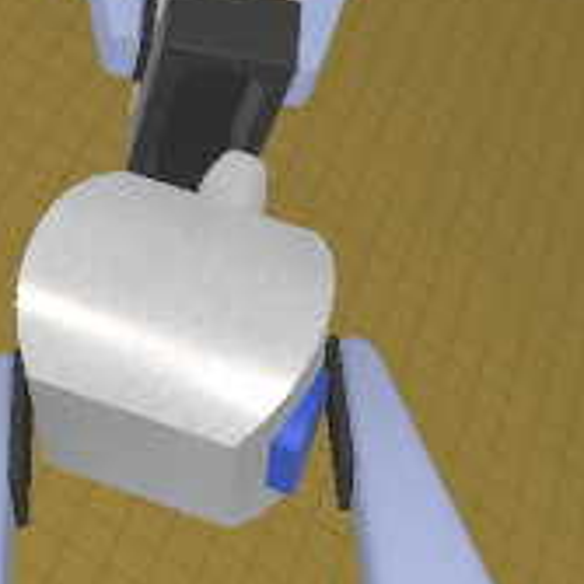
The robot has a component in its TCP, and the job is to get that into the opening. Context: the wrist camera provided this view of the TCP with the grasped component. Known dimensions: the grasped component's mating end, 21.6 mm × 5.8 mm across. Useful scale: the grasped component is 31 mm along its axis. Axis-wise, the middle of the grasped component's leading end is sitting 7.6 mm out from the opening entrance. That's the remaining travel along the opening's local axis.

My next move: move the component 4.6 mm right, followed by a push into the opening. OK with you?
No. That move goes the wrong way. Swing the component's rear end 16° right, pivoting on its leading end. Turn it 11° clockwise, as seen from its rear end. Shift the component 4.6 mm left. Then slide it straight in.
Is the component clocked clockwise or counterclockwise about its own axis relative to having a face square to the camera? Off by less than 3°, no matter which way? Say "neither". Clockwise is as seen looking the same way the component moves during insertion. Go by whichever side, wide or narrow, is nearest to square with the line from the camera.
counterclockwise
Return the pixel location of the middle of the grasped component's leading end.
[243, 199]
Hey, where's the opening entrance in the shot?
[204, 131]
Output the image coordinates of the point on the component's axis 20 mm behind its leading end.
[173, 361]
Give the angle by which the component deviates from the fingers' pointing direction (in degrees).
28
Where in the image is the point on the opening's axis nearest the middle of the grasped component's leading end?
[199, 193]
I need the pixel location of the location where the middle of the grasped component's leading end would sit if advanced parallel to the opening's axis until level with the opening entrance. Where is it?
[247, 137]
